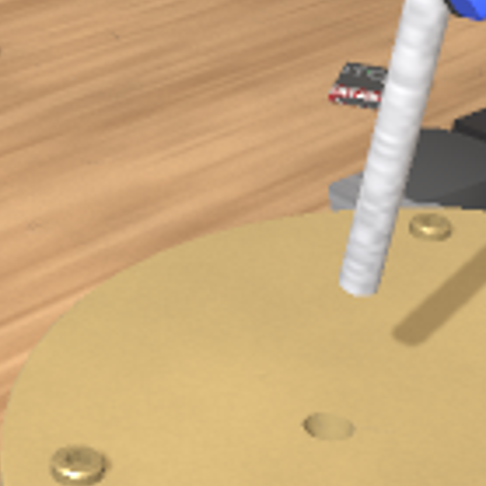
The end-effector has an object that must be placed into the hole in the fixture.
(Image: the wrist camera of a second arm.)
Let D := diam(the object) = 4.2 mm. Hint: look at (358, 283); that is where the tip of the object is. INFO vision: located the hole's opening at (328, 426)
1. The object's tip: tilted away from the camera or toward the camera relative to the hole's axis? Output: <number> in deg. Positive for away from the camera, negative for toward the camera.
9
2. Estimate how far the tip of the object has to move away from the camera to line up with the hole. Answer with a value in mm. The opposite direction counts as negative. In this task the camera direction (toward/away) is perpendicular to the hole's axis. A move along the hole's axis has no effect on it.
-1
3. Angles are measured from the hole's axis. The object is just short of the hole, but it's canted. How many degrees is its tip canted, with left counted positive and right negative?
+4°
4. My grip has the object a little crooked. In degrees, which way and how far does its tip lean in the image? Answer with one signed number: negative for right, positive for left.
4°
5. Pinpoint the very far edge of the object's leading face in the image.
(360, 270)
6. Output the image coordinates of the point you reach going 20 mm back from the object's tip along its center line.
(399, 119)
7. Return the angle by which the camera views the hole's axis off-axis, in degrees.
57
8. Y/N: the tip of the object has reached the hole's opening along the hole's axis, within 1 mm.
no
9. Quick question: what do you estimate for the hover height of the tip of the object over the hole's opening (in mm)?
18
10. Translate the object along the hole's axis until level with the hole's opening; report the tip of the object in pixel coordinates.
(337, 425)
